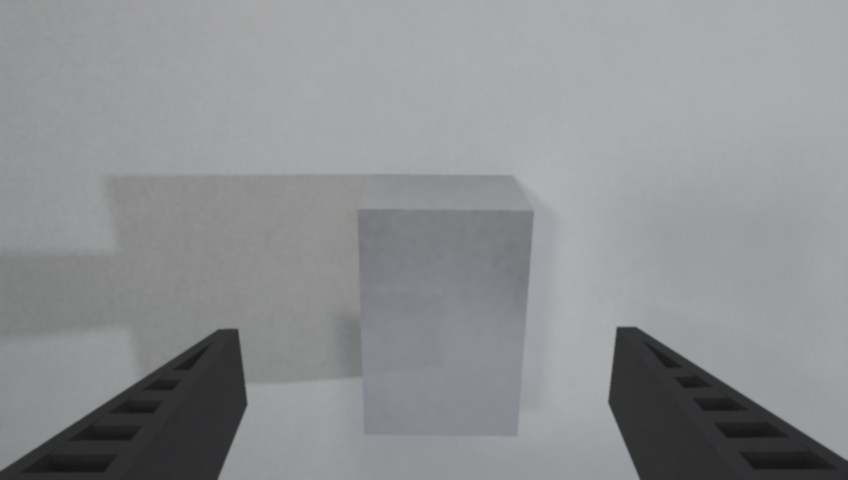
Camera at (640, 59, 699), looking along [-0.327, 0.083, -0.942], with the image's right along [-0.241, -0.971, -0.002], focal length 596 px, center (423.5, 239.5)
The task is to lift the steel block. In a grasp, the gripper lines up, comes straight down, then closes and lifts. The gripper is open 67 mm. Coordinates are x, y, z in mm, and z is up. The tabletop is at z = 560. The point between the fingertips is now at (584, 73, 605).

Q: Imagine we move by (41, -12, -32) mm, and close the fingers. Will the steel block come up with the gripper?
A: No

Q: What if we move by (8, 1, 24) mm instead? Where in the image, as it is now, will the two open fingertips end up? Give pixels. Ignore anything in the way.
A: (166, 408) and (645, 406)

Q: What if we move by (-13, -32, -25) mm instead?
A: (431, 324) and (731, 323)

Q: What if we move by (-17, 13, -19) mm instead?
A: (237, 398) and (537, 397)

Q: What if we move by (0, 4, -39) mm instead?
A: (275, 283) and (549, 282)

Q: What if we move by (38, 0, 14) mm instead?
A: (121, 186) and (602, 183)

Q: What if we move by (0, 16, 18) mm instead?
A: (109, 452) and (541, 450)
